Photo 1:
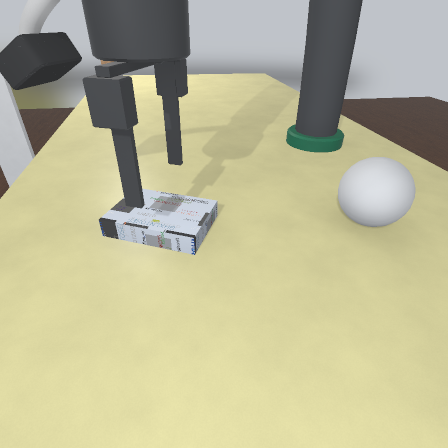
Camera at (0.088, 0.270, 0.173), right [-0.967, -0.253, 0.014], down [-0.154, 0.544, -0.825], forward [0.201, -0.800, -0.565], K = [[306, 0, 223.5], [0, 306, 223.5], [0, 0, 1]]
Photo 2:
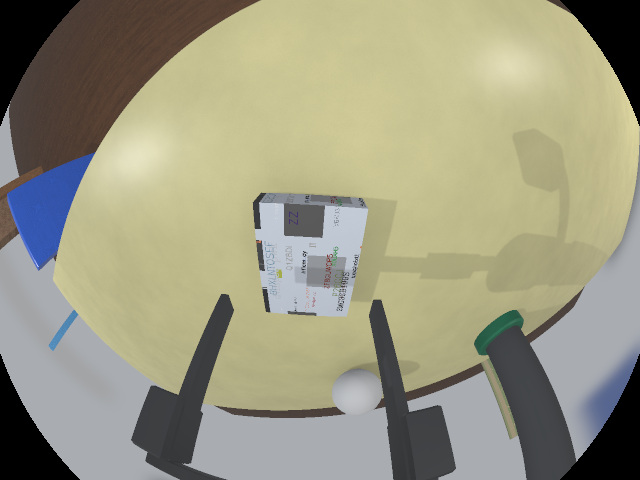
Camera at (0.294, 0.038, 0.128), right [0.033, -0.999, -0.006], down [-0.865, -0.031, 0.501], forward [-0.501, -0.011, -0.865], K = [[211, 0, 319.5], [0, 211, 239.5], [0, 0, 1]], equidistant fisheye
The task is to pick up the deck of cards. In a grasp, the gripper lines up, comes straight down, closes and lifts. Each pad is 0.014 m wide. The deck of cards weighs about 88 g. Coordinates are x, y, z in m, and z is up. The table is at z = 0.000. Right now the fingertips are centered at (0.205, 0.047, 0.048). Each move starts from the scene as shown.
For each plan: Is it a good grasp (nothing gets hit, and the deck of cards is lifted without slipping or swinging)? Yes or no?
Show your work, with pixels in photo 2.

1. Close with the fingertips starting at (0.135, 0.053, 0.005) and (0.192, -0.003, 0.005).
Open fingertips: (299, 321) and (369, 276)
Their height above the table: 0.005 m
Way in: clear.
The fingers overlap it by 0.014 m from their tips.
They meet a corner or a slope.
That's too steep for friction to hold.
Answer: No

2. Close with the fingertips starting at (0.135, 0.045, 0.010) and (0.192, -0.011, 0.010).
Open fingertips: (307, 326) and (381, 281)
Their height above the table: 0.010 m
Way in: clear.
The fingers overlap it by 0.008 m from their tips.
They meet a corner or a slope.
That's too steep for friction to hold.
Answer: No
